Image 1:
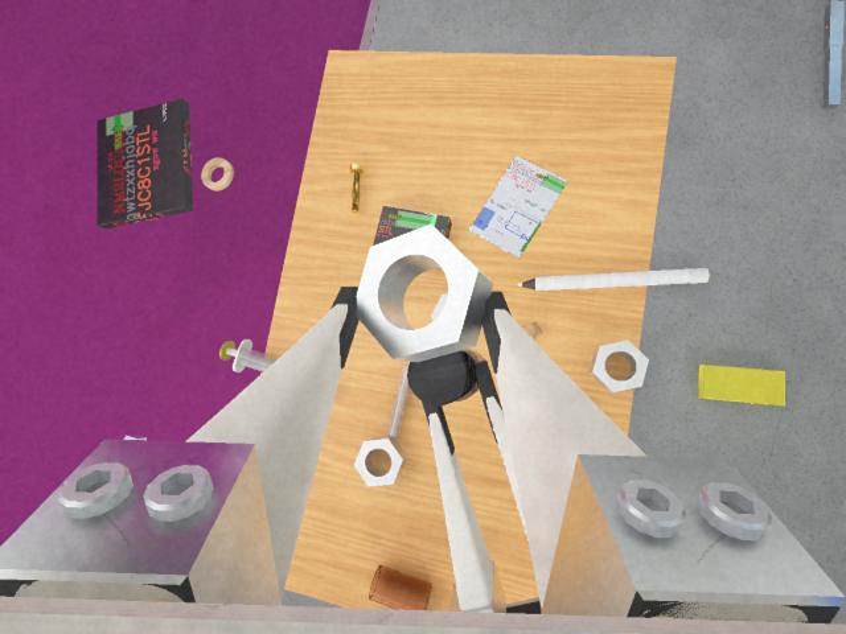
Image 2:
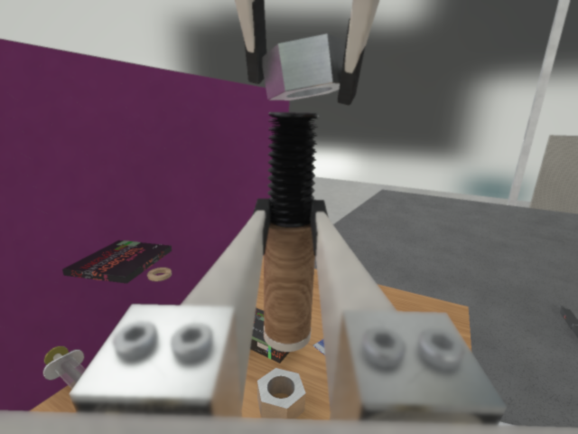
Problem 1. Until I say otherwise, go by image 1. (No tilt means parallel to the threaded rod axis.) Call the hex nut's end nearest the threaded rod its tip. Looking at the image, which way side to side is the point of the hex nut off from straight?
Right
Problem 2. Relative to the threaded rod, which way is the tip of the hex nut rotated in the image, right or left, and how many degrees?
Right, 12 degrees
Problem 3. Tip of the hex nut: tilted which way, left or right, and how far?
12° to the right
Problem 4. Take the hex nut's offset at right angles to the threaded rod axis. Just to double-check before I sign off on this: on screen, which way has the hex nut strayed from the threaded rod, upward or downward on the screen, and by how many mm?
Upward, 21.5 mm
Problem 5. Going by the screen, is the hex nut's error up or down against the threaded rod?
The error is up on the screen.
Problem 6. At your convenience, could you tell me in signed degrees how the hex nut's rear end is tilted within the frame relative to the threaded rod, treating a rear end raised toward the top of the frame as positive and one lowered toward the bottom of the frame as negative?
+2°
